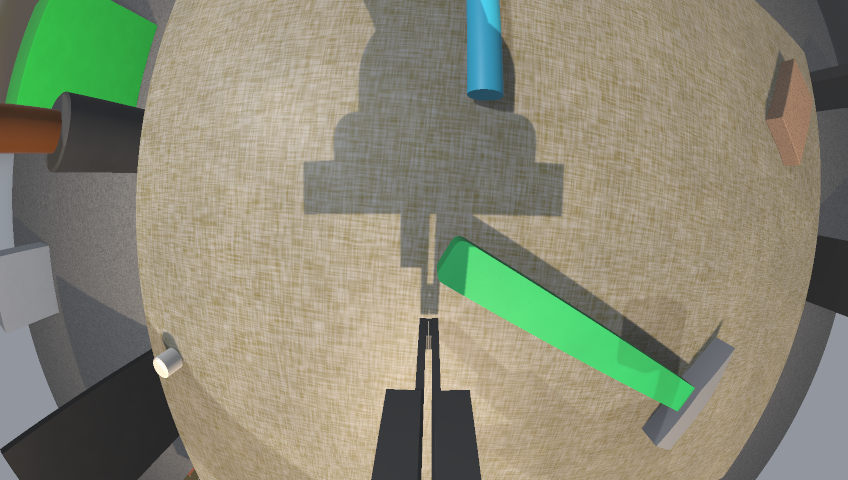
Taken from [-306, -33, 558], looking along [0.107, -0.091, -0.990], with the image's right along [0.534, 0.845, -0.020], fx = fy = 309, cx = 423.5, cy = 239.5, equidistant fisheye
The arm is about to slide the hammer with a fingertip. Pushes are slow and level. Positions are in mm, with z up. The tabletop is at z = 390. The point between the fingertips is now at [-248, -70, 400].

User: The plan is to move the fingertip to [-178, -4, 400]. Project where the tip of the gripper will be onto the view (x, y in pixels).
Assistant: [578, 353]

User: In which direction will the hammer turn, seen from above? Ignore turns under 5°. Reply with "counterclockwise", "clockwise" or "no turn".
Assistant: no turn
